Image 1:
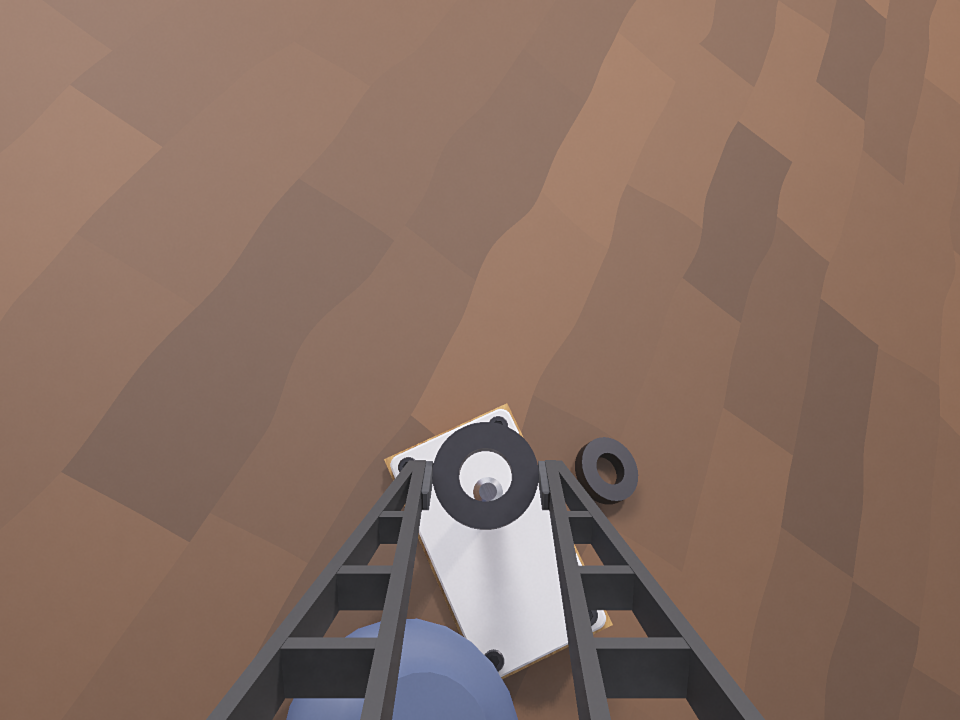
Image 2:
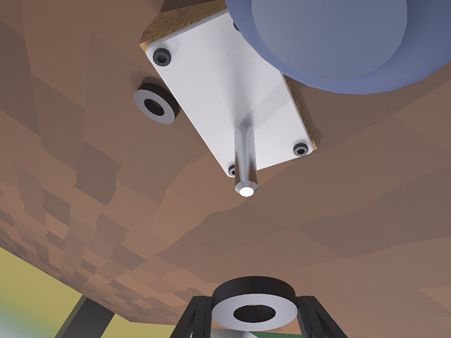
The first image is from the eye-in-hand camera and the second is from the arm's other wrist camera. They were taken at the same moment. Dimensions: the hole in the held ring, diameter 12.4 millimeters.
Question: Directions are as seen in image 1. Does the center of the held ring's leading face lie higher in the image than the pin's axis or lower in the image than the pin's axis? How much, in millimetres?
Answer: lower, 0.3 mm
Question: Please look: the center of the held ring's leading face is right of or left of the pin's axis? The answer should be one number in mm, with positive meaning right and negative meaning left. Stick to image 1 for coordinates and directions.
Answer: -0.7
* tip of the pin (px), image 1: (488, 491)
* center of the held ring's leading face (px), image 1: (485, 477)
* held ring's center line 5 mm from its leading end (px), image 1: (485, 474)
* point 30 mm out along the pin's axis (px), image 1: (488, 480)
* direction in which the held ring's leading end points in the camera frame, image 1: [0.01, 0.25, 0.97]
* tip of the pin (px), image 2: (246, 191)
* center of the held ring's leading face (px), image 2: (253, 296)
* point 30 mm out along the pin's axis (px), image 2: (249, 262)
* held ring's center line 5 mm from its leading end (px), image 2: (254, 312)
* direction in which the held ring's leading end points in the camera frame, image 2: [-0.01, -0.72, 0.70]
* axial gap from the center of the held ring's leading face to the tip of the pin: 41.8 mm
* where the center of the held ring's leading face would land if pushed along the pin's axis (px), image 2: (248, 191)
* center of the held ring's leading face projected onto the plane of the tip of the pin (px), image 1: (485, 492)
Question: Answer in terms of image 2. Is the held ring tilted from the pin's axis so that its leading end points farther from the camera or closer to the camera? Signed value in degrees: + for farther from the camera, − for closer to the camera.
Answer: -0.3
